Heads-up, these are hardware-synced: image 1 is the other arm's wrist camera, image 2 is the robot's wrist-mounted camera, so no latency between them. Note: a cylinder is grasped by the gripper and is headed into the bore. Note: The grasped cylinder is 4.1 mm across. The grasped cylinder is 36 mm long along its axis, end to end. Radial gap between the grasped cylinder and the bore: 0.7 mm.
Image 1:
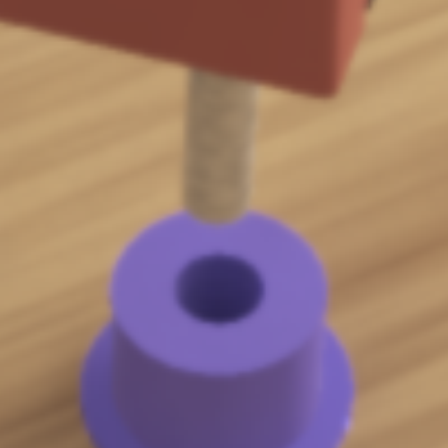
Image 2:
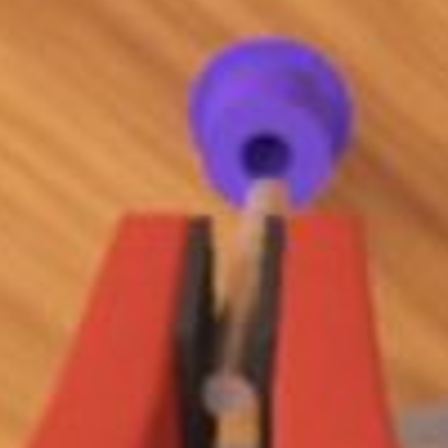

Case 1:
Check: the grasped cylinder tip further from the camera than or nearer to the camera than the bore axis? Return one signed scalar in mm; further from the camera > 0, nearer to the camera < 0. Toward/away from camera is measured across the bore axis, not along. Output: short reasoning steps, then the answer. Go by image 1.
Image 1: leading end at (216, 199), bore at (218, 288)
Image 2: leading end at (268, 197), bore at (265, 157)
Let g be the gap along the axis, d the offset away from image 1's camera, and s the offset to the right in image 1
s ≈ -0.2 mm
In image 1 it looks 5.1 mm out along the axis: 0.63 g + 0.77 d = 5.1
In image 2 it looks 0.7 mm across the axis (right is positive): -0.92 d - 0.4 s = 0.7
Solving: g = 8.9 mm, d = -0.7 mm
Answer: -0.7

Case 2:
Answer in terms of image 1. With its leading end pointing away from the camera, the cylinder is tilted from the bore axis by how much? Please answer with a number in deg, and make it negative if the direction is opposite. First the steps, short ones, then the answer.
If it were straight, the cylinder would be seen about 41° from end-on
It's seen about 43° from end-on
Its tail end leans 43 - 41 = 2° further from the camera, so its leading end points nearer to the camera
Answer: -2
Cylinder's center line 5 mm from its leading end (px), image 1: (219, 138)
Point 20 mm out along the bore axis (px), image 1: (222, 58)
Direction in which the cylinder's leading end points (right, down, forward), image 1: [-0.09, 0.67, 0.74]
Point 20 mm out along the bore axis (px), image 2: (256, 252)
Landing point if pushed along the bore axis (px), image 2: (272, 157)
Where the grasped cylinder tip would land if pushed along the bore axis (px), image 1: (214, 296)
